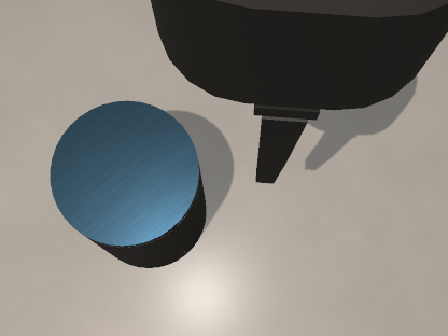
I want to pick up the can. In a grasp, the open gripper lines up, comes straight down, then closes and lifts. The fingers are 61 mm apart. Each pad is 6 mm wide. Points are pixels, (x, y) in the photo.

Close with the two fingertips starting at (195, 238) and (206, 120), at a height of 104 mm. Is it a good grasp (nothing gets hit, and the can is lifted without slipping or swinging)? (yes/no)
no
